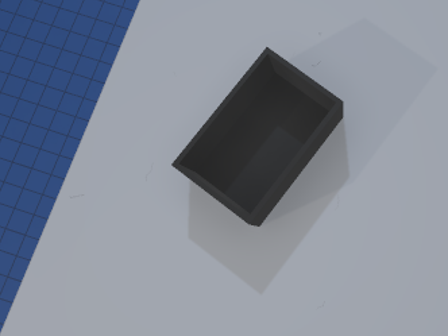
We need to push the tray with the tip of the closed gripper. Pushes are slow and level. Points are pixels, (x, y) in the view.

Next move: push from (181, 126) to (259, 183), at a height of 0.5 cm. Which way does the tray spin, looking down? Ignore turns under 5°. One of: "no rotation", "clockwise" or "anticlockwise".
anticlockwise
